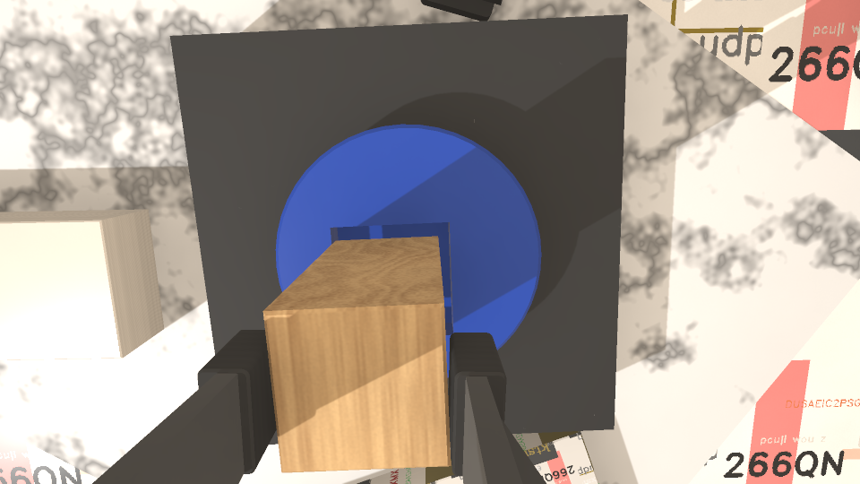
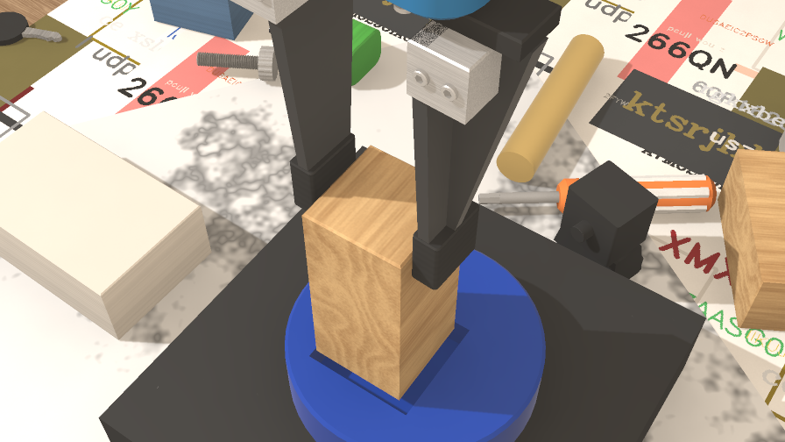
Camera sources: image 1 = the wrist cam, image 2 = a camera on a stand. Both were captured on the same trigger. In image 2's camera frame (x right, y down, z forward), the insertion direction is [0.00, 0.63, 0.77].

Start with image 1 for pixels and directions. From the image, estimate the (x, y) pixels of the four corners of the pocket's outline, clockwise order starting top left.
(330, 227), (449, 222), (453, 334), (339, 339)
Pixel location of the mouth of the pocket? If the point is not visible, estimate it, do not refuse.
(393, 282)
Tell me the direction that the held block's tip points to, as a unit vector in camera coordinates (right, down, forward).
[0.00, -0.19, 0.98]
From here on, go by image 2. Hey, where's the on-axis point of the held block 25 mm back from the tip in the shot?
(385, 301)
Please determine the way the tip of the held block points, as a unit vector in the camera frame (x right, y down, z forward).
[0.00, 0.64, 0.77]
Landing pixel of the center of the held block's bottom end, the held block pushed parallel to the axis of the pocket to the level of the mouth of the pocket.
(385, 343)
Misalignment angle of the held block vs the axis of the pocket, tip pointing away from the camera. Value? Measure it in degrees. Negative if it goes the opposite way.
-1
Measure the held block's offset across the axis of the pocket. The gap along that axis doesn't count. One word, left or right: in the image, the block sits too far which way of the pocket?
left
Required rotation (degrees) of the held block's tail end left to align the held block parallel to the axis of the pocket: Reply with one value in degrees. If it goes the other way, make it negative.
0
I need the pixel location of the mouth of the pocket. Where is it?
(390, 343)
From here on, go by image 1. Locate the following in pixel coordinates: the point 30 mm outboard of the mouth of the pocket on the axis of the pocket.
(386, 309)
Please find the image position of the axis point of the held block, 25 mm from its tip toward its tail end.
(383, 309)
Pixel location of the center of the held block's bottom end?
(390, 287)
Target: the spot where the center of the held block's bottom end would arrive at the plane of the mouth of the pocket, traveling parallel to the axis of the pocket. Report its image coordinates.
(390, 285)
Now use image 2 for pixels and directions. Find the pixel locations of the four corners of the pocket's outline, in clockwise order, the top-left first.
(375, 277), (469, 330), (406, 415), (309, 356)
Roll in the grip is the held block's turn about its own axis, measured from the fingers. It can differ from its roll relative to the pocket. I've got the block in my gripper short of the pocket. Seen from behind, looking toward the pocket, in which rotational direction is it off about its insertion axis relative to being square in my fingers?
Counter-clockwise
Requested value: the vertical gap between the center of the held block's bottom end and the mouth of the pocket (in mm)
2 mm
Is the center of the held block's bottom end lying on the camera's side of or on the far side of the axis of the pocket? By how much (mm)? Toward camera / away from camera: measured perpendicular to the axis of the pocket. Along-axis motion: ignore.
0 mm
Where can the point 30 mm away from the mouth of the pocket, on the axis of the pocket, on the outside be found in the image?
(390, 297)
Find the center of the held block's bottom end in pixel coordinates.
(385, 340)
